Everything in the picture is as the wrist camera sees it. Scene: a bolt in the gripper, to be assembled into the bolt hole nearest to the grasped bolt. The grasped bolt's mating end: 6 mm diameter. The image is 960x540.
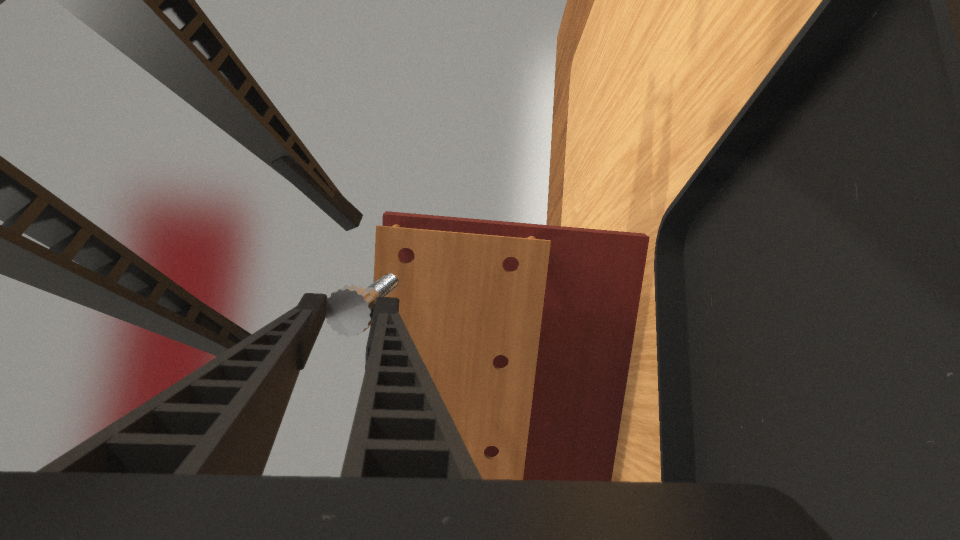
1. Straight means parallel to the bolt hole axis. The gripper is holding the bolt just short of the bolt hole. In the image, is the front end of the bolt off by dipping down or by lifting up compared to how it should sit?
down
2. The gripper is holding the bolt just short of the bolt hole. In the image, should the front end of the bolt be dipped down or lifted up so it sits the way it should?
up
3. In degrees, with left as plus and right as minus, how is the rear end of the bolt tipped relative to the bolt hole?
+10°
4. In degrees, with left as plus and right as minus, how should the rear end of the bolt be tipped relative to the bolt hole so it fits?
-10°
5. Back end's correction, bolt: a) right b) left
a
